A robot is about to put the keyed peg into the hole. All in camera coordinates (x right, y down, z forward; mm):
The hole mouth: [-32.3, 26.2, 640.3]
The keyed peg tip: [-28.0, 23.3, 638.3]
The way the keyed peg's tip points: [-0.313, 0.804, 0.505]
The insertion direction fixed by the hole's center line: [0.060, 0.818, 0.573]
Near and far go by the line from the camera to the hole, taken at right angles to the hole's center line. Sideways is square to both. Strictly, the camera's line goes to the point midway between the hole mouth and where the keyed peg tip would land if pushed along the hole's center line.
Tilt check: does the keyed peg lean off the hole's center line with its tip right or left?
Left
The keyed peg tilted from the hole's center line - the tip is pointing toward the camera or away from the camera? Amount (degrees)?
Toward, 1 deg
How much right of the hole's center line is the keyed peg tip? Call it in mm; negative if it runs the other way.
4.5
